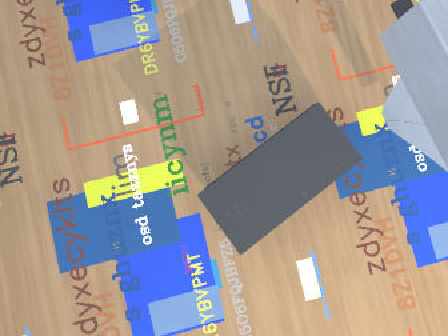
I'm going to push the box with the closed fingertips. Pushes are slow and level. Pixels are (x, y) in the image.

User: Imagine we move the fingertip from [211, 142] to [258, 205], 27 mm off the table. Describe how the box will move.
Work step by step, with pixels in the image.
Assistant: In the image, it goes mostly down.
The center of mass is at [279, 173].
The push's line passes left of the center of mass.
Pushing down, left of the center of mass, turns it counterclockwise.
Answer: It slides, and turns counterclockwise by about 40° (seen from above).
